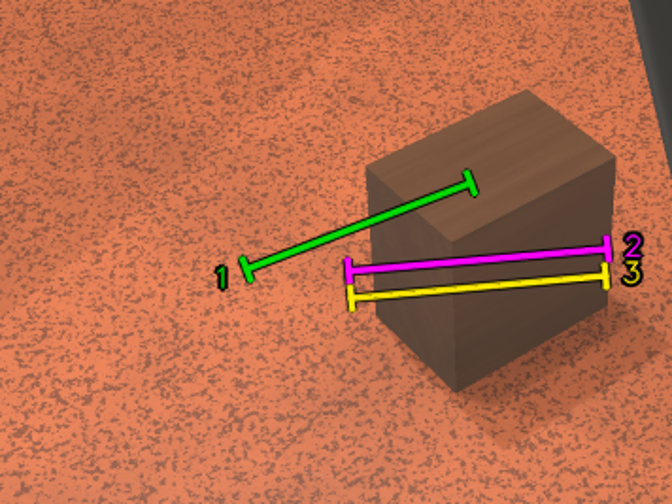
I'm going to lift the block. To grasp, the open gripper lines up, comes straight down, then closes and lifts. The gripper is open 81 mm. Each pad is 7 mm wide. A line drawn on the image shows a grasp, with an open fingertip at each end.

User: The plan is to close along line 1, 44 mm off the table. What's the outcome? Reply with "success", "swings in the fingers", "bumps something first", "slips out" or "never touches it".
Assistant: bumps something first
